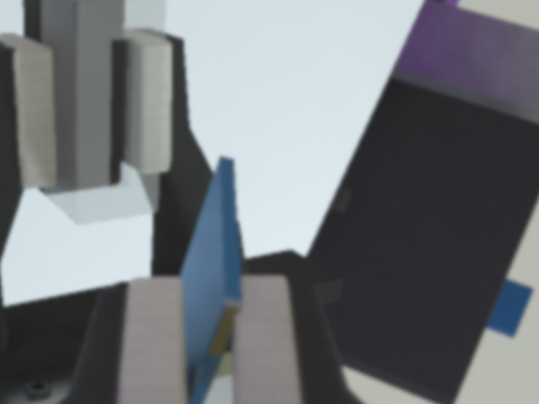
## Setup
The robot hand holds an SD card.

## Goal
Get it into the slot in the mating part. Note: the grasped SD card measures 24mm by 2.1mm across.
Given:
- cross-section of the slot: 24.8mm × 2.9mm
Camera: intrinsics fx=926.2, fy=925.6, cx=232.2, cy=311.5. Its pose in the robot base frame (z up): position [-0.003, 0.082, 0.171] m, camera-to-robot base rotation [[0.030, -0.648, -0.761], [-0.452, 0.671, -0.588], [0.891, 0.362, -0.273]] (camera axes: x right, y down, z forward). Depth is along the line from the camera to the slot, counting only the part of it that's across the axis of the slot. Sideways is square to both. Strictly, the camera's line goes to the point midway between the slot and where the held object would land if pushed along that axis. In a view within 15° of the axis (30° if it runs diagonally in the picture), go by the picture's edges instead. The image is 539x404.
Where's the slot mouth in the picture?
(120, 115)
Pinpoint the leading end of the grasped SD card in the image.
(204, 225)
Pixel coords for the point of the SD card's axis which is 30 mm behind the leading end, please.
(205, 369)
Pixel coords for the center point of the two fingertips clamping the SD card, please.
(208, 331)
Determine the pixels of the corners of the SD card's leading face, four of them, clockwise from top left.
(219, 154), (234, 158), (189, 289), (176, 286)
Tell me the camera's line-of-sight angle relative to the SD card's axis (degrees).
35°
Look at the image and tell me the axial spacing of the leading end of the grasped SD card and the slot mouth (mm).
32.3 mm
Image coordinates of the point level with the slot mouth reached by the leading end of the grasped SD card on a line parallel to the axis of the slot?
(107, 155)
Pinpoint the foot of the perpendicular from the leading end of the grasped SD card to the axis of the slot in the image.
(221, 179)
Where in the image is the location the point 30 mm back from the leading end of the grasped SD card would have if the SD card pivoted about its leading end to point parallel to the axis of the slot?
(330, 316)
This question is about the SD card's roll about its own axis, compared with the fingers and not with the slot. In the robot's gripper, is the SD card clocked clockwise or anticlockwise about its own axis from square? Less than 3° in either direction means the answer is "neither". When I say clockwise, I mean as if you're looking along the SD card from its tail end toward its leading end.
Clockwise
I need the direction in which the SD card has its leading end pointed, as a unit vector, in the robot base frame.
[-0.16, -0.87, -0.47]
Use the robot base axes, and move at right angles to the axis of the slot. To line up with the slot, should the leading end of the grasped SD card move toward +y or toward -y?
-y
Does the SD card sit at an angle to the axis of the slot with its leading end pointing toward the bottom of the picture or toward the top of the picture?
Up
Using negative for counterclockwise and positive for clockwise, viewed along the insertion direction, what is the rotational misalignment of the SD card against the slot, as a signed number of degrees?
+8°
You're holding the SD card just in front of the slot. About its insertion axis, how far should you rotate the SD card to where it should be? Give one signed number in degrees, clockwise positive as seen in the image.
-8°
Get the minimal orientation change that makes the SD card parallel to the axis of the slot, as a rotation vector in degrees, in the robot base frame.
[30, 0, -10]
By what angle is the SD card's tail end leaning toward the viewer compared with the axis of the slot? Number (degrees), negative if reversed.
18
